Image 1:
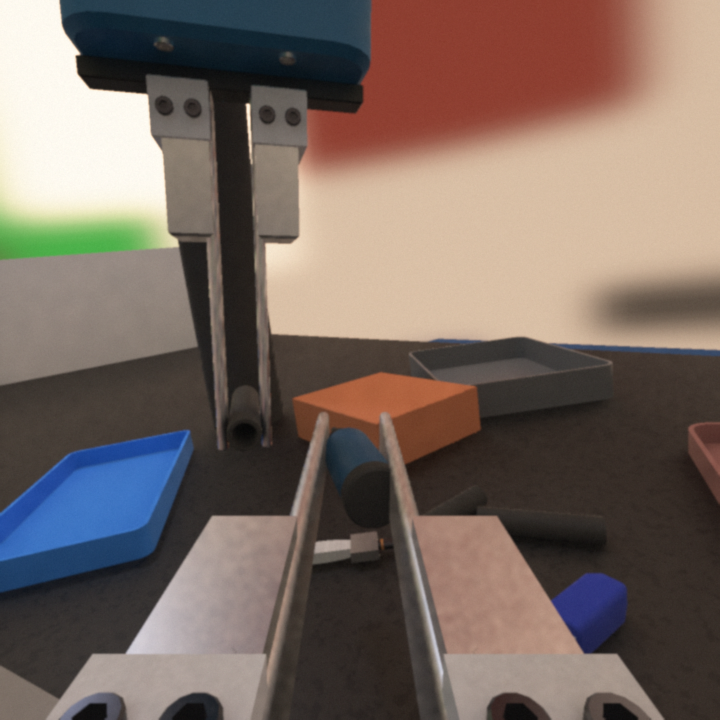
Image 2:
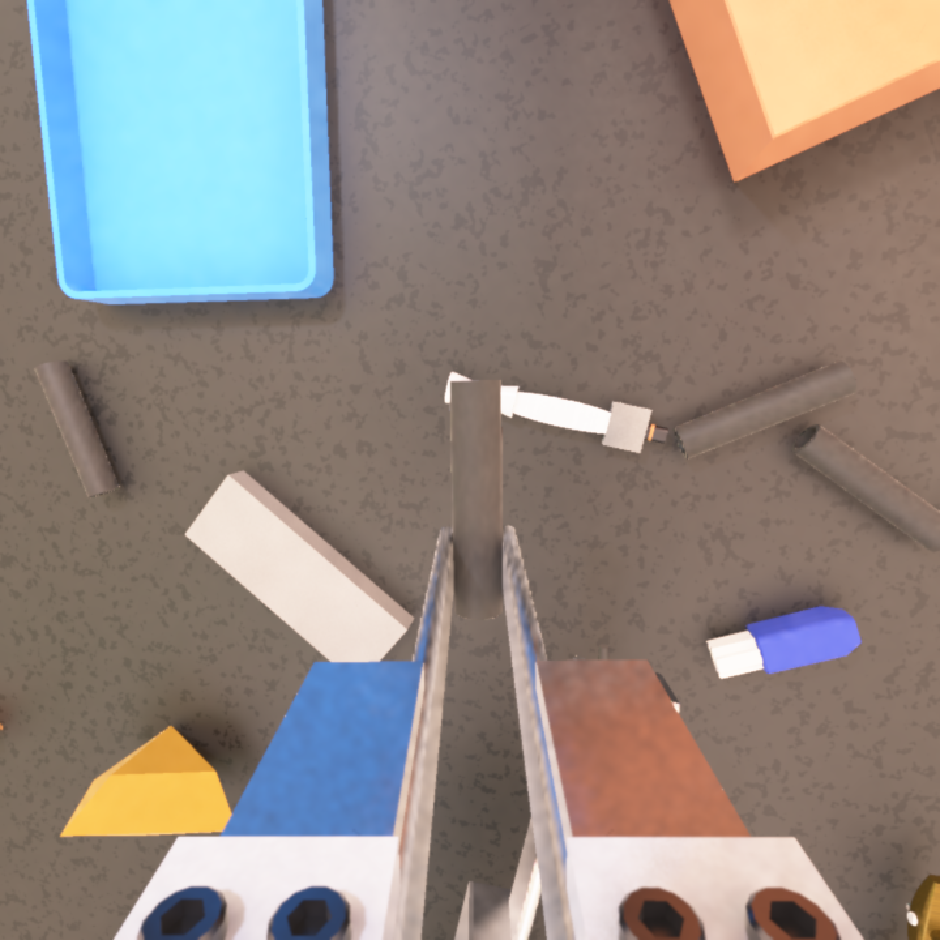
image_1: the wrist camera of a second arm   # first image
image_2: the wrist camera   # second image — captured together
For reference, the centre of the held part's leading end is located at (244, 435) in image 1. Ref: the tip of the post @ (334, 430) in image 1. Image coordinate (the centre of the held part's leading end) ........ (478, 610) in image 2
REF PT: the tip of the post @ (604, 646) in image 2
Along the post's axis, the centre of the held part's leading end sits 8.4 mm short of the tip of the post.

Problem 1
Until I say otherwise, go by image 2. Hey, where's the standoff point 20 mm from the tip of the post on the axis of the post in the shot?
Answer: (605, 566)
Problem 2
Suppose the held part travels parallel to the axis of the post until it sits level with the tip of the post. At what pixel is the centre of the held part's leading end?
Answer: (479, 642)
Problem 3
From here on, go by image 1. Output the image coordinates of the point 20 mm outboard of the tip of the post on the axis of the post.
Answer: (324, 414)
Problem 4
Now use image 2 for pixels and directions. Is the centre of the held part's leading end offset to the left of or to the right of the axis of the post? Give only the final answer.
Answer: Left
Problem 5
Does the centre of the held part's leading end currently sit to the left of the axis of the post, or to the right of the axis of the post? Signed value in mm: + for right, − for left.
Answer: -30.3
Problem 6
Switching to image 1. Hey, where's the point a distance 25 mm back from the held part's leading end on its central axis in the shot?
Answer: (244, 415)
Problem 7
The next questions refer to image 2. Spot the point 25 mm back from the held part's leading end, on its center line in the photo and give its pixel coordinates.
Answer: (477, 511)
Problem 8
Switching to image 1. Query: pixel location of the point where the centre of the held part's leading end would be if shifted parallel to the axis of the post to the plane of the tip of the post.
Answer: (244, 443)
